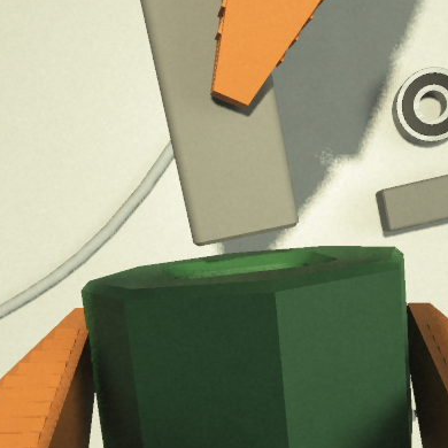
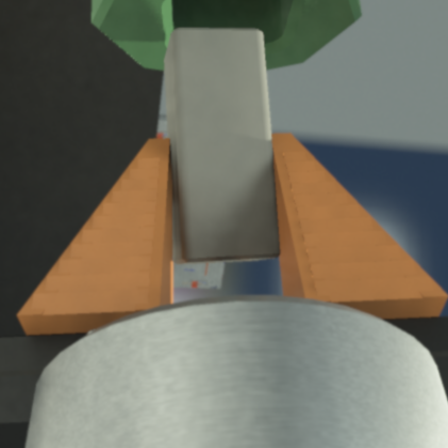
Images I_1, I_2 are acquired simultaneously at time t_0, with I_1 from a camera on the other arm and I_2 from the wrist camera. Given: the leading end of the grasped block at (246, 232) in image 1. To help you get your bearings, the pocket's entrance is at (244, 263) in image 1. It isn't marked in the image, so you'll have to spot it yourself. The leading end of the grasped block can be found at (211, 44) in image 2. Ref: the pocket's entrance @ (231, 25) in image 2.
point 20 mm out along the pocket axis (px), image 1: (233, 149)
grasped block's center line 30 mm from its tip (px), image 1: (212, 64)
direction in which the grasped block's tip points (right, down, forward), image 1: [0.20, 0.96, 0.21]
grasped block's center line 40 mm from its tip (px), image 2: (223, 234)
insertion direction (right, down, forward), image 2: [-0.04, -0.95, 0.31]
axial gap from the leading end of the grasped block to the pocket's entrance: 5.3 mm
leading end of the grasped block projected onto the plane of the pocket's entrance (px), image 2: (209, 22)
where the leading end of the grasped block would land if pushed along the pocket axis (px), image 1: (249, 260)
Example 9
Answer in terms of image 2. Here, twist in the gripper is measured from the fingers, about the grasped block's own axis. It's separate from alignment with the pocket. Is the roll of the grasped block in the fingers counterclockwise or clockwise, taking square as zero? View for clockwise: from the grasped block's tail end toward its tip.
clockwise
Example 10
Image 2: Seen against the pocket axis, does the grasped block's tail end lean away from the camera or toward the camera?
away
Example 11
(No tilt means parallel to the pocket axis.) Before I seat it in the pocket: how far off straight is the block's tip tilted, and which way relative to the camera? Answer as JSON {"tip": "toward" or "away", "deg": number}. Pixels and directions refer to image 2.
{"tip": "toward", "deg": 6}
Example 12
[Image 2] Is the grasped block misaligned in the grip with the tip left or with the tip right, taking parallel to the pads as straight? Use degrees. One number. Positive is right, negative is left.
-1
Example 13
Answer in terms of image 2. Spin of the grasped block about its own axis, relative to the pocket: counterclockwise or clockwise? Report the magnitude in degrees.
clockwise, 8 deg
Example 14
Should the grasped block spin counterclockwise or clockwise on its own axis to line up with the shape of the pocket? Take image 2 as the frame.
counterclockwise
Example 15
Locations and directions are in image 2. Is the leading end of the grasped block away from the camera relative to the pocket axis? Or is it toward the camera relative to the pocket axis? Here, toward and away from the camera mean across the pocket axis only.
toward
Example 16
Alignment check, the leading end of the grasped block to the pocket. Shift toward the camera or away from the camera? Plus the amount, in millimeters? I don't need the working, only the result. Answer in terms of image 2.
away, 1.8 mm
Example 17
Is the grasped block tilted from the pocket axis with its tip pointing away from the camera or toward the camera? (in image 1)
away
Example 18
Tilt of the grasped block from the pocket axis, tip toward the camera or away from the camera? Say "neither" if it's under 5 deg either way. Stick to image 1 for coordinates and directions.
neither
